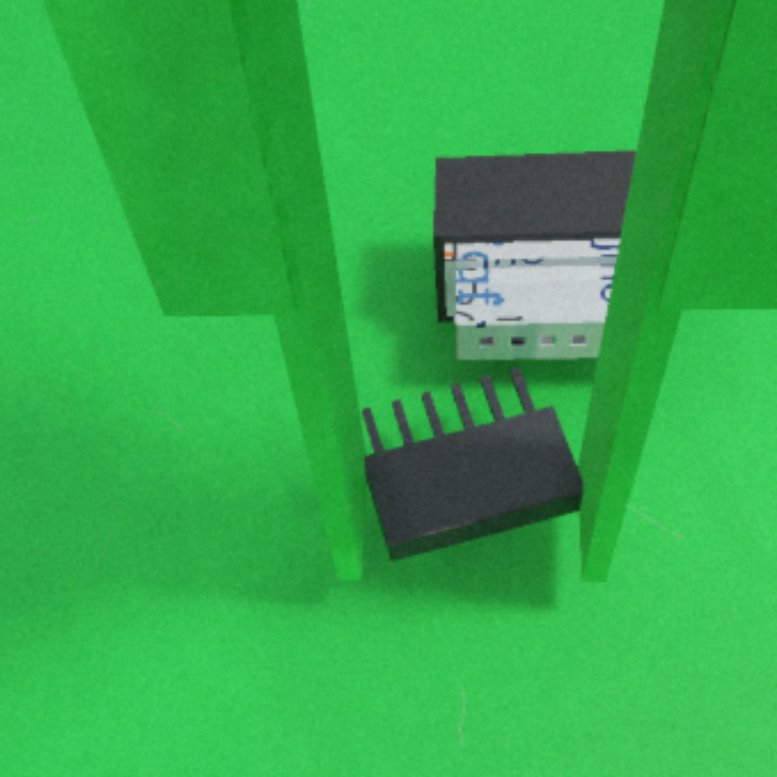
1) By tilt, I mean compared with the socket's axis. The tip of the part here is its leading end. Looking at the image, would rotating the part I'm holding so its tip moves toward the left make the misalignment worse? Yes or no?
Yes
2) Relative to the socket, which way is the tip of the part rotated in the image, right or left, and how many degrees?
Left, 17 degrees
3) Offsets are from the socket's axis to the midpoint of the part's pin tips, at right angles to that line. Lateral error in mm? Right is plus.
-20.2 mm
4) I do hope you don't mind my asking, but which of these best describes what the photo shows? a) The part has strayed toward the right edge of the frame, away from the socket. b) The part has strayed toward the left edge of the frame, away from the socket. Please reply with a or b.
b
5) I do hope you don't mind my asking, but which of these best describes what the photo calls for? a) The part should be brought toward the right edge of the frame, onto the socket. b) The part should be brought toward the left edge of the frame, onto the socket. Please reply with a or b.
a
